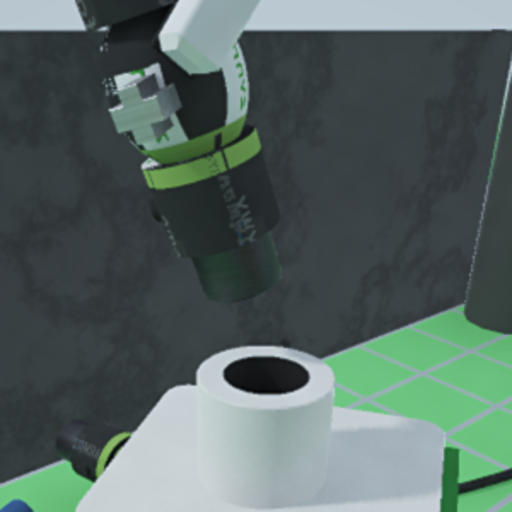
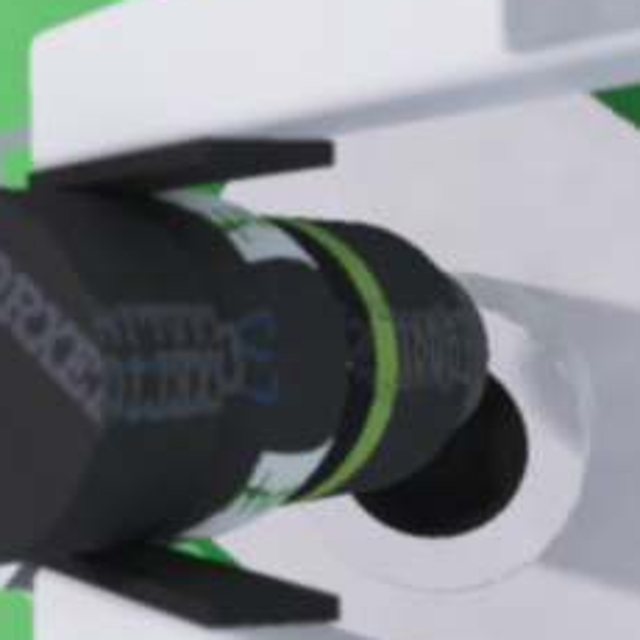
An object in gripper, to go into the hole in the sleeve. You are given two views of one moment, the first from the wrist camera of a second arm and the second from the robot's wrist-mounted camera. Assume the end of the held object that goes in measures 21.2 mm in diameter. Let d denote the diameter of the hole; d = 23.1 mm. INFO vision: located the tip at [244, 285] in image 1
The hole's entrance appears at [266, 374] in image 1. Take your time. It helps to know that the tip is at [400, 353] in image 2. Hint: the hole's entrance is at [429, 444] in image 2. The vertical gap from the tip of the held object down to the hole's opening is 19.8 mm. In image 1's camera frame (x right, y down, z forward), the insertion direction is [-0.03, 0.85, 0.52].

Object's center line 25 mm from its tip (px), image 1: [213, 192]
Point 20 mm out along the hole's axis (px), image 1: [269, 302]
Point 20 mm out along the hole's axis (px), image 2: [410, 476]
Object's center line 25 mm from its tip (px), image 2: [294, 358]
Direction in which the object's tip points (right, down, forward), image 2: [0.61, 0.02, 0.79]
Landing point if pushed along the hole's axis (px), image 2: [419, 331]
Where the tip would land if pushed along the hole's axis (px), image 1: [242, 353]
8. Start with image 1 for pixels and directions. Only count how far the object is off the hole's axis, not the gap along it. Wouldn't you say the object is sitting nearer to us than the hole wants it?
No
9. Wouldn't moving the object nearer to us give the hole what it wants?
Yes
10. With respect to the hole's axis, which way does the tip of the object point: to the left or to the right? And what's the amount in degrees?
18.8 degrees right
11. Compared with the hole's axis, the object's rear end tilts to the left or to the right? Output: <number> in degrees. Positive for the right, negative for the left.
-18.8
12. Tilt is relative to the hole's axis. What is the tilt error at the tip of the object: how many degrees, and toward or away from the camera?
2.3° away from the camera
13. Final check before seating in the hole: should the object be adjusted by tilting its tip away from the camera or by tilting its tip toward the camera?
It should be adjusted by tilting its tip 2.3° toward the camera.
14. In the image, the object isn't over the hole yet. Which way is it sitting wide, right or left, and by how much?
Left, 7 mm
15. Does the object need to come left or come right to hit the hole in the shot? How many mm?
Right, 7 mm
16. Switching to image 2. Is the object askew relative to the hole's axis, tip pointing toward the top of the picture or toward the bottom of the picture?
Down
